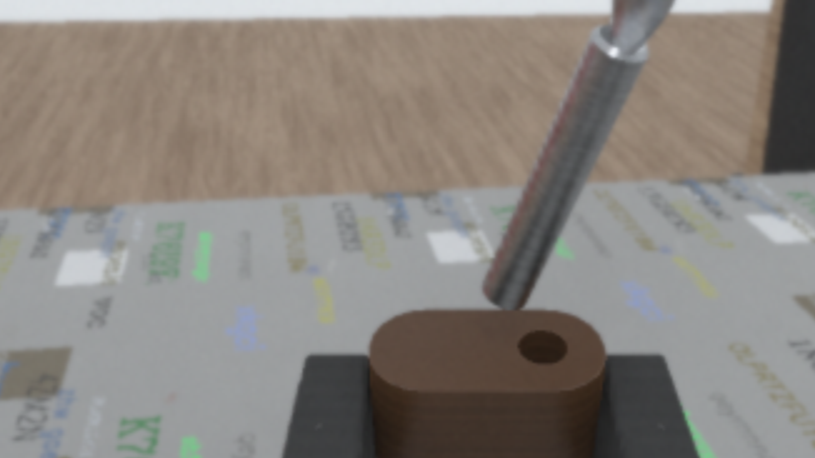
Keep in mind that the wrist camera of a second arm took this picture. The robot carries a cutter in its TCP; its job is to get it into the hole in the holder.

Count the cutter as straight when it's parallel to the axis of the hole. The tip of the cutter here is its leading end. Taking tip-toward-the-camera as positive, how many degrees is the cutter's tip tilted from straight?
-4.9 degrees

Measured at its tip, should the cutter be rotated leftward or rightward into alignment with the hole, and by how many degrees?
Rightward, 16.2°

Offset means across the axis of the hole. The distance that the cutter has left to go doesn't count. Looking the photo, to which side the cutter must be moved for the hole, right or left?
Right

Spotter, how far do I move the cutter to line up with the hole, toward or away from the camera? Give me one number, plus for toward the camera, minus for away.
-2 mm
